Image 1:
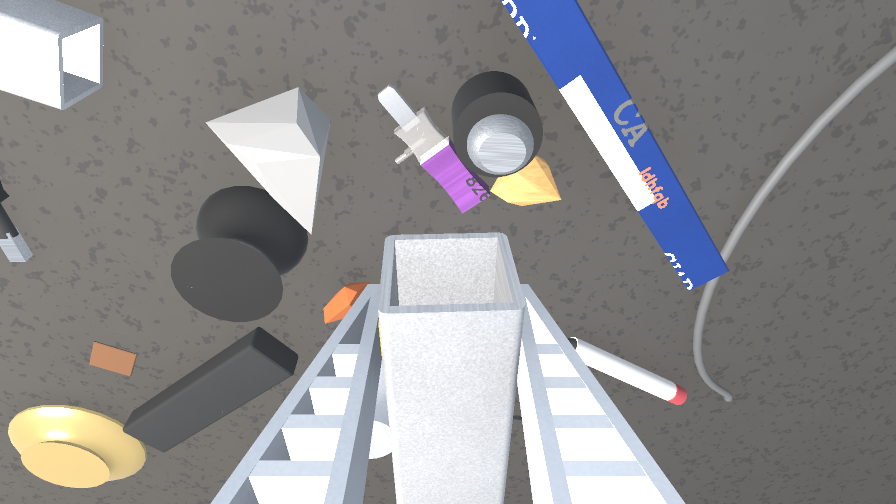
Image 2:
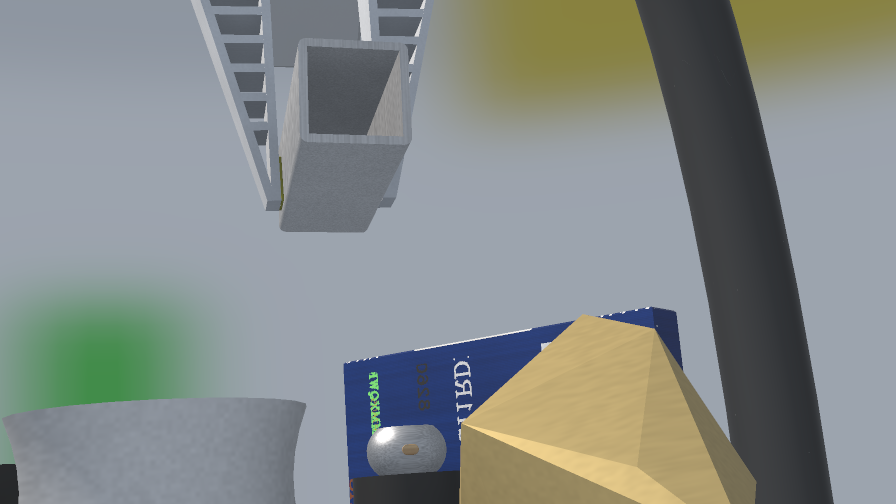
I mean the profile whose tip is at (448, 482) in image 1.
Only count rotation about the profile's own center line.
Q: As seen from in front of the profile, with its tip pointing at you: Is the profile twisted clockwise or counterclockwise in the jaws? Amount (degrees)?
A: 2.7° clockwise
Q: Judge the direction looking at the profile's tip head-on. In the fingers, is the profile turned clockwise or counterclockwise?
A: clockwise
